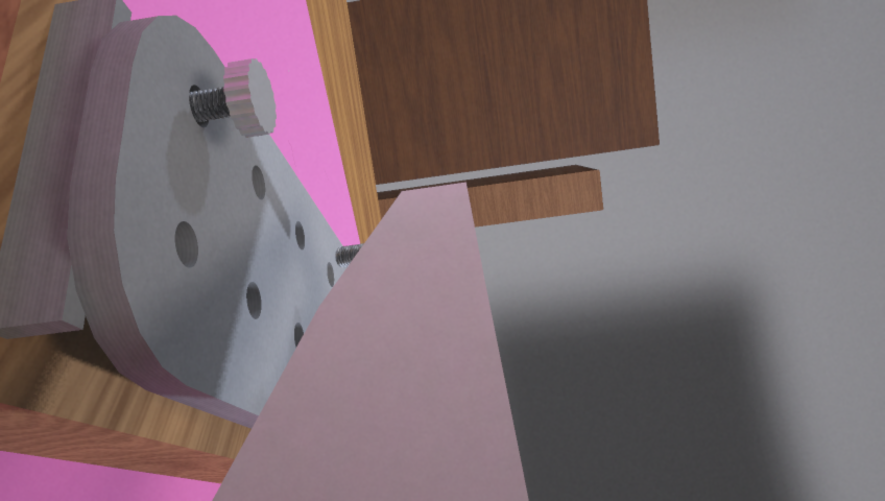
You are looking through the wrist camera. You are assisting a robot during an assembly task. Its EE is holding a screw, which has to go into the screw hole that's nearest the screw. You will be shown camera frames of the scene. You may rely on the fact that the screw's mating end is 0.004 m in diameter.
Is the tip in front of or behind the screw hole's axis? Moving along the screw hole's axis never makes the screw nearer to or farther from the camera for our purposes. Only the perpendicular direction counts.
in front

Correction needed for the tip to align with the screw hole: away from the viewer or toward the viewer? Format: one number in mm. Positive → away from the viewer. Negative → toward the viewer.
2.6

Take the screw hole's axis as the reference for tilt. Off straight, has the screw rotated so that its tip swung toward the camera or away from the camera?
Away from the camera

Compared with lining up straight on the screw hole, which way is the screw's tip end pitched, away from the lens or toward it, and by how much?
Away from the lens, 27.1°
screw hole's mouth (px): (300,235)
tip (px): (341,257)
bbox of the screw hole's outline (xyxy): [295, 220, 304, 250]
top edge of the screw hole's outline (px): (298,220)
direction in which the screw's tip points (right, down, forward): [-0.85, 0.10, 0.52]
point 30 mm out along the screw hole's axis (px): (459,213)
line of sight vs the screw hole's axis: 73.1°

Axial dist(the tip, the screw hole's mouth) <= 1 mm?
no
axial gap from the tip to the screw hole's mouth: 7.9 mm
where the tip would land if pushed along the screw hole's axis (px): (299,262)
